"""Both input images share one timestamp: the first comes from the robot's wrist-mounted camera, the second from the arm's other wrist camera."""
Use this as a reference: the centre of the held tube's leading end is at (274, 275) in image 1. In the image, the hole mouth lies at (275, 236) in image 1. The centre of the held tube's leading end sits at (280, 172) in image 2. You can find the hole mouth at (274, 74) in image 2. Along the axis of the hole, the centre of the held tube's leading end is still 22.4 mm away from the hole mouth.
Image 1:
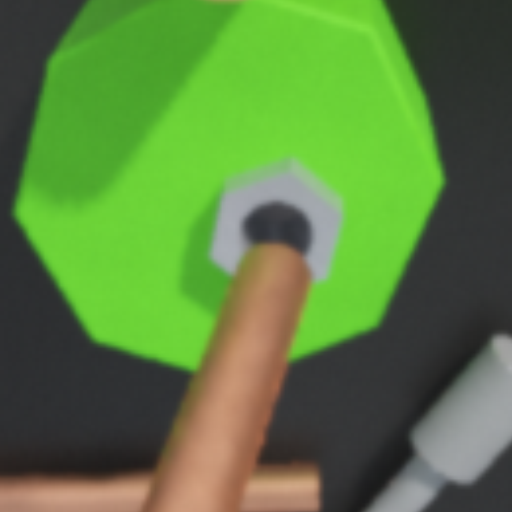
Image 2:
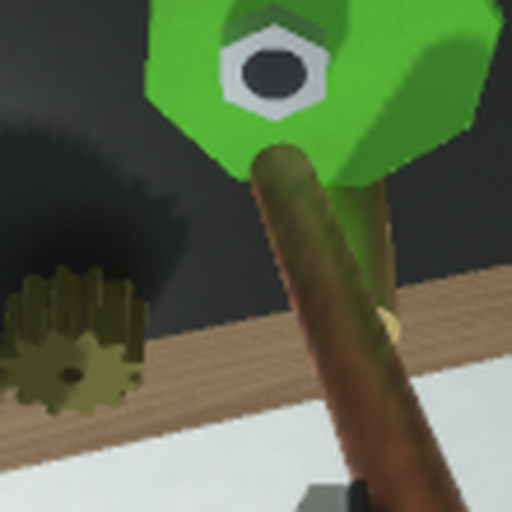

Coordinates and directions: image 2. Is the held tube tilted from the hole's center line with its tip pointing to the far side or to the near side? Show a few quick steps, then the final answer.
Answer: Tip at (280, 172)
50 mm back along its center line: (346, 339)
If it were straight, that would be at (295, 411)
The difference has a component of 55.2 px to the near side
At about 4.49 px/mm, that's 55.2 / 4.49 = 12.3 mm
Its rear end leans asin(12.3 / 50) = 14° that way, so its tip points to the far side
=> far side
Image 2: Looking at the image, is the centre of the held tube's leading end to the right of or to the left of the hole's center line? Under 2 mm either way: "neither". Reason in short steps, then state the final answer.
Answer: Tip at (280, 172), hole at (274, 74)
Gap along the axis ≈ 22.4 mm
Pushed straight in, it lands at (276, 91)
Its miss has a component of 0.4 px right
Scale that way ≈ 5.52 px/mm
Offset = 0.4 / 5.52 = 0.1 mm
=> neither
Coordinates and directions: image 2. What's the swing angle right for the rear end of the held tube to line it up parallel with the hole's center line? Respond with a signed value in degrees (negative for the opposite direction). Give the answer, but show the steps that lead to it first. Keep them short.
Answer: Tip at (280, 172)
50 mm back along its center line: (346, 339)
If it were straight, that would be at (295, 411)
The difference has a component of 54.4 px right
At about 7.39 px/mm, that's 54.4 / 7.39 = 7.4 mm
Its rear end leans asin(7.4 / 50) = 9° that way, so its tip points left
=> -9
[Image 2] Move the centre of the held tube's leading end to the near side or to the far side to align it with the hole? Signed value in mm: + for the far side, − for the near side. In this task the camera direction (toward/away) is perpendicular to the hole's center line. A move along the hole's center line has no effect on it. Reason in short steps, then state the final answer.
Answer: Image 2: tip at (280, 172), hole at (274, 74)
Image 1: tip at (274, 275), hole at (275, 236)
Let g be the gap along the axis, d the offset away from image 2's camera, and s the offset to the right in image 2
s ≈ 0.1 mm
In image 2 it looks 16.5 mm out along the axis: 0.6 g + 0.8 d = 16.5
In image 1 it looks 5.3 mm out along the axis: 0.39 g - 0.91 d - 0.09 s = 5.3
Solving: g = 22.5 mm, d = 3.8 mm
=> -3.8
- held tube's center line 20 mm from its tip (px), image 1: (241, 368)
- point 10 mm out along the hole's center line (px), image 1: (273, 263)
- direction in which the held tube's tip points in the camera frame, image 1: [0.32, -0.71, 0.62]
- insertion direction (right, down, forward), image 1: [0.16, -0.56, 0.81]
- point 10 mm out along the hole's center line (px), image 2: (276, 109)
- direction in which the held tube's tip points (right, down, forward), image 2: [-0.31, -0.50, 0.81]
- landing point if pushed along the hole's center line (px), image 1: (279, 214)
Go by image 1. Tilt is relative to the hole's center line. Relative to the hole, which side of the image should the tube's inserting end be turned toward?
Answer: Left
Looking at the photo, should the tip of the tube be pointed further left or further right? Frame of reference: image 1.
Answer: It should be pointed further left.
